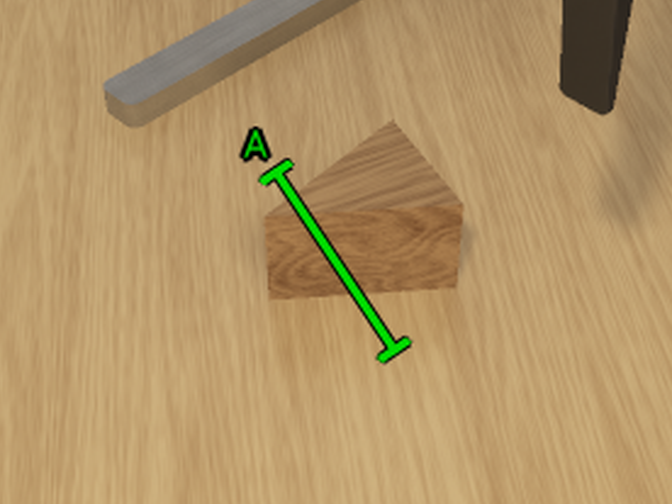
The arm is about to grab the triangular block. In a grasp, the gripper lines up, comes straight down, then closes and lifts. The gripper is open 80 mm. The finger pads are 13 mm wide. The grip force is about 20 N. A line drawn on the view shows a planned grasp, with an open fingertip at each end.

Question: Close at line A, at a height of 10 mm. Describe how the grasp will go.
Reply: It's held firmly, and lifts cleanly.
